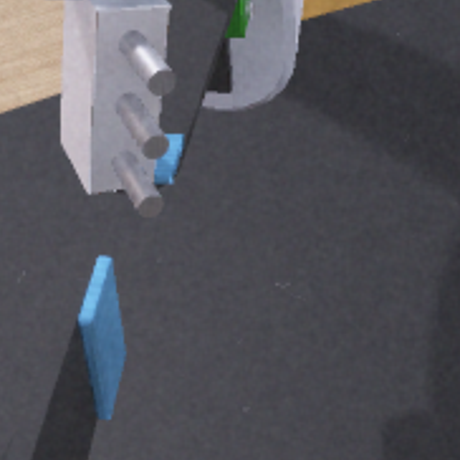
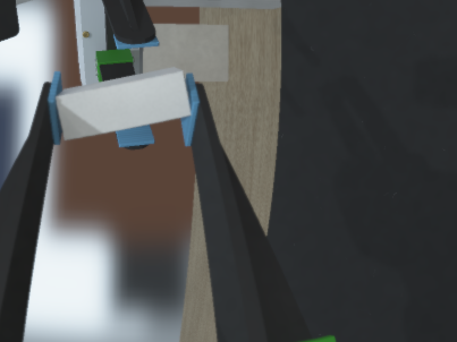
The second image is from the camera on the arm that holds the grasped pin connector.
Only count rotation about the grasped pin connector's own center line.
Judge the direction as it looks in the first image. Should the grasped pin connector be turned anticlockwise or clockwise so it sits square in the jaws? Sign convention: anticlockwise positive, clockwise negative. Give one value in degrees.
12
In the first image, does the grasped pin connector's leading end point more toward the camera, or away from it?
toward
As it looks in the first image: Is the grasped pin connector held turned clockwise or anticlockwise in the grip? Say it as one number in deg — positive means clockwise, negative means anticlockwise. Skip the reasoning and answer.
12
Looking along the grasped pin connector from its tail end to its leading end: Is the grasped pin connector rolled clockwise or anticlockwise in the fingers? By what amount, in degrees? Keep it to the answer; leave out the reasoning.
anticlockwise, 12°
